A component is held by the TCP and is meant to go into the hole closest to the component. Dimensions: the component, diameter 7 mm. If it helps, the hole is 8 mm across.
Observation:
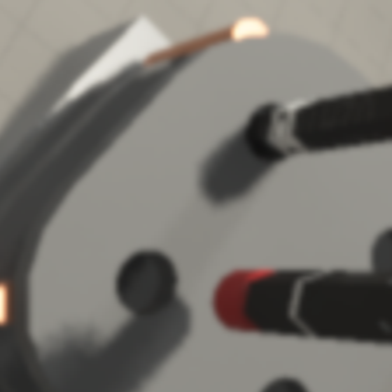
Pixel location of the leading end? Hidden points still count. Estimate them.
[237, 300]
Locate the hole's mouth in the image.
[146, 282]
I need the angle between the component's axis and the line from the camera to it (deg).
23.6°
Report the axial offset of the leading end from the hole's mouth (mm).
15 mm
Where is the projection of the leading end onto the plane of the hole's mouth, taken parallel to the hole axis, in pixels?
[187, 297]
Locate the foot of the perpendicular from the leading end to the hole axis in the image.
[194, 283]
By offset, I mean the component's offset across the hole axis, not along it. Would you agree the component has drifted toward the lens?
No
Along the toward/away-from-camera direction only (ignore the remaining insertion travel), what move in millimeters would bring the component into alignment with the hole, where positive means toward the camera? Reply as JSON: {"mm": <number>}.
{"mm": 5}
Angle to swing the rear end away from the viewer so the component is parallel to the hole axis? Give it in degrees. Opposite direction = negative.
0.0
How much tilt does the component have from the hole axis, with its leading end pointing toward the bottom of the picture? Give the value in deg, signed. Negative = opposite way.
0.0
